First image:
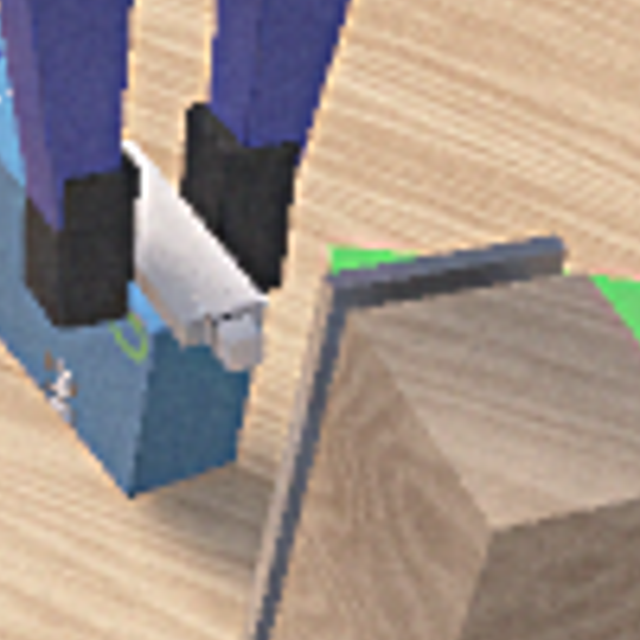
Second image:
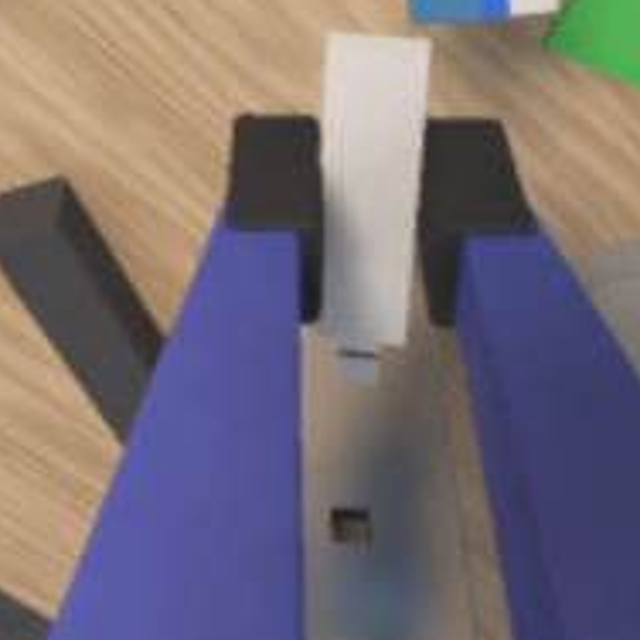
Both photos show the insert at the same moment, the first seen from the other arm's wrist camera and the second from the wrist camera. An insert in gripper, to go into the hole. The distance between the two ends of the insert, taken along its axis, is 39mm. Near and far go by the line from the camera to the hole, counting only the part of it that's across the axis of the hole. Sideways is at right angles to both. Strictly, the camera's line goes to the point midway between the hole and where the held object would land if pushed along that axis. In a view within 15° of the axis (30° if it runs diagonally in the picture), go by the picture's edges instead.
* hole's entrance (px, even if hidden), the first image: (361, 506)
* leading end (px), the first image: (247, 353)
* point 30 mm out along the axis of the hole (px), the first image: (232, 303)
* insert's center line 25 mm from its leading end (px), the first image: (146, 225)
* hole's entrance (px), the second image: (350, 525)
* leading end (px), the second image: (358, 371)
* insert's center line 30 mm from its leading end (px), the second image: (373, 127)
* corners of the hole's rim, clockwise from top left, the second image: (330, 507), (368, 508), (371, 543), (331, 542)
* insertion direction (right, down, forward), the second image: [-0.02, 0.83, 0.56]
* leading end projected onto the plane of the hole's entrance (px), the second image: (344, 511)
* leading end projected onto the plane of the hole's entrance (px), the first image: (352, 520)
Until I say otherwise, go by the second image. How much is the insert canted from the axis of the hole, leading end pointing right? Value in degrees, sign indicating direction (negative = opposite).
1
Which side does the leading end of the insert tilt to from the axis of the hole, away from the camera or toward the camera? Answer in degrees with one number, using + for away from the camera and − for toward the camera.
-7
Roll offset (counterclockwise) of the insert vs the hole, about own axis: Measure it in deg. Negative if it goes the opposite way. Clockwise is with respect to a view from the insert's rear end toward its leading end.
-8
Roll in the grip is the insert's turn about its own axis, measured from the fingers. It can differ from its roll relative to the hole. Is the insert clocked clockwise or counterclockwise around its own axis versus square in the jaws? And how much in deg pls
clockwise, 8°
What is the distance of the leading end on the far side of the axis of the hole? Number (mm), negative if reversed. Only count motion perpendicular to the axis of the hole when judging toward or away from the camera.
2
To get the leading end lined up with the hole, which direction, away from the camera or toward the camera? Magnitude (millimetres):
toward, 2 mm
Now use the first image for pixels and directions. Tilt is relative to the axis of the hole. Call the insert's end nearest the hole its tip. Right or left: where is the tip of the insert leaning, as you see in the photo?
right
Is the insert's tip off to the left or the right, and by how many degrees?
The right, 4°
